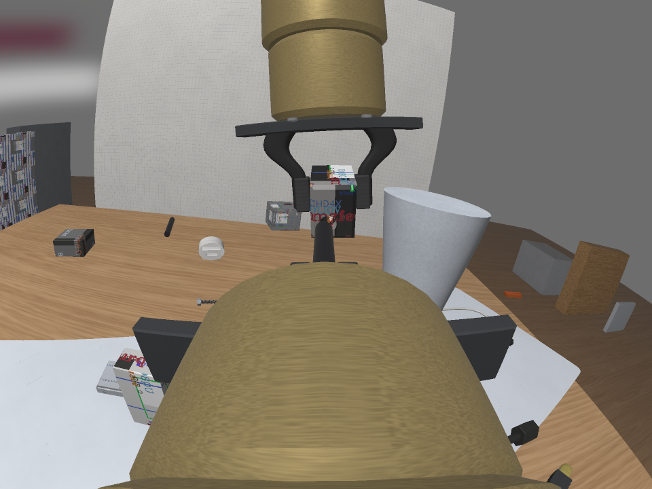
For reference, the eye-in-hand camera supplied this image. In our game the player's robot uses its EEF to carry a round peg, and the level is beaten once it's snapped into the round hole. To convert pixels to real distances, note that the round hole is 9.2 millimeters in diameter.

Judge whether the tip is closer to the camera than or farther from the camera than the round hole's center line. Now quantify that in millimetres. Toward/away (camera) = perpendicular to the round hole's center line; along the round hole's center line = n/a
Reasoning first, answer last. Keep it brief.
Tip at [323, 229], round hole at [327, 224]
Gap along the axis ≈ 2.8 mm
Pushed straight in, it lands at [323, 226]
Its miss has a component of 2.7 px farther from the camera
Scale that way ≈ 1.71 px/mm
Offset = 2.7 / 1.71 = 1.6 mm
Answer: 1.6 mm farther

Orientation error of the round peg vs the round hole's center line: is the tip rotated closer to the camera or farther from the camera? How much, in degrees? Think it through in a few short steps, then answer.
Tip at [323, 229]
30 mm back along its center line: [323, 255]
If it were straight, that would be at [324, 263]
The difference has a component of 8.0 px closer to the camera
At about 1.96 px/mm, that's 8.0 / 1.96 = 4.1 mm
Its tail end leans asin(4.1 / 30) = 8° that way, so its tip points farther from the camera
Answer: 8 degrees farther

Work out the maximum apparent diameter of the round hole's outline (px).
18

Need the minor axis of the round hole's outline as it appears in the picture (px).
16

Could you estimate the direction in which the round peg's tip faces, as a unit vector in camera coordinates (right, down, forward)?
[-0.01, -0.40, 0.92]
